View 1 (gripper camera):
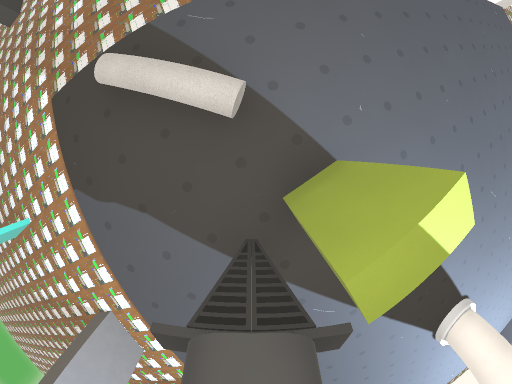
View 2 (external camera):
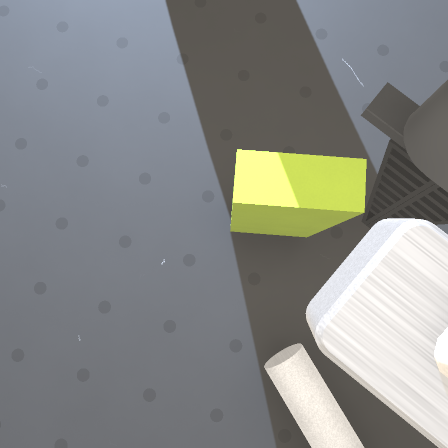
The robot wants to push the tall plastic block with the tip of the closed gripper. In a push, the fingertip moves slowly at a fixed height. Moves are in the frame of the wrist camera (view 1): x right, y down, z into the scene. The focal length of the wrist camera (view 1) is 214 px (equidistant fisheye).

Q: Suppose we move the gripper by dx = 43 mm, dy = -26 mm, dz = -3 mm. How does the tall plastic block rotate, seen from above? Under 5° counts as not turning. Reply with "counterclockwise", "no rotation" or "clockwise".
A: counterclockwise

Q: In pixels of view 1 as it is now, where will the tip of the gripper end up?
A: (308, 212)
